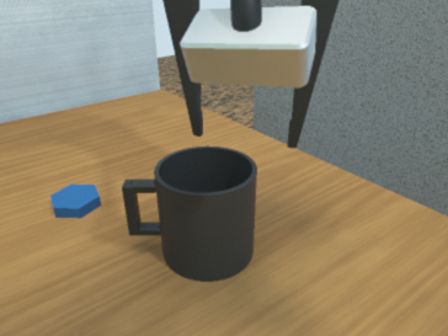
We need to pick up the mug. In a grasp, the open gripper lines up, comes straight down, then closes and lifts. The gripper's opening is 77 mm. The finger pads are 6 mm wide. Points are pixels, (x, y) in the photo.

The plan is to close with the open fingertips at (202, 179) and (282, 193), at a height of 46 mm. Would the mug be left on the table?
Yes.
